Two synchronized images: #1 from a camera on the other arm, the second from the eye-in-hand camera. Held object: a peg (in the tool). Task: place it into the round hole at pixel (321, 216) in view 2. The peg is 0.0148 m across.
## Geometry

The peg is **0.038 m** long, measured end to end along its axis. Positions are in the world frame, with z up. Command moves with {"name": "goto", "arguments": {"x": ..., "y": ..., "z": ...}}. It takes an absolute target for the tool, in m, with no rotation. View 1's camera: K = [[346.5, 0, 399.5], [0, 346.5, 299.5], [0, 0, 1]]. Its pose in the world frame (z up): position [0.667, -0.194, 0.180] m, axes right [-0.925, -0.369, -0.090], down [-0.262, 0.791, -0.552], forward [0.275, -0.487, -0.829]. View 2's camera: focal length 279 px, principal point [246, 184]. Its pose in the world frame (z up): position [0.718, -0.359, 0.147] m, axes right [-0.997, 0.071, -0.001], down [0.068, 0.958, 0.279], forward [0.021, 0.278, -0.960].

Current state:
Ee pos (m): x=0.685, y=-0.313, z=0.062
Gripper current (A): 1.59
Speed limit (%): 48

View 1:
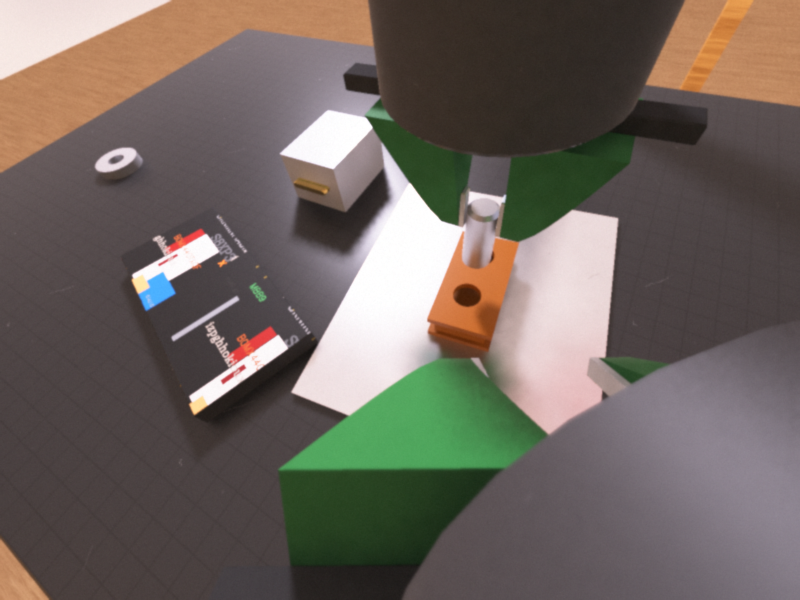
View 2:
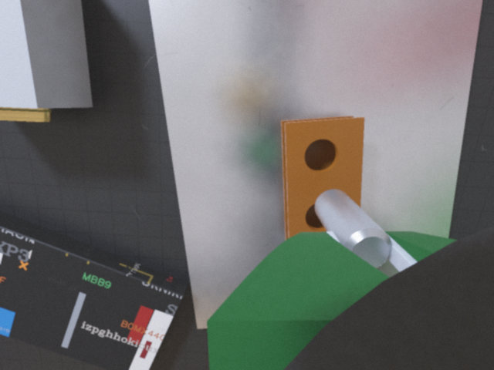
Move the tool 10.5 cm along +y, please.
{"name": "goto", "arguments": {"x": 0.685, "y": -0.208, "z": 0.062}}

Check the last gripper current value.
1.59 A

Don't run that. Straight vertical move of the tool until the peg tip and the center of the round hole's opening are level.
{"name": "goto", "arguments": {"x": 0.685, "y": -0.313, "z": 0.046}}
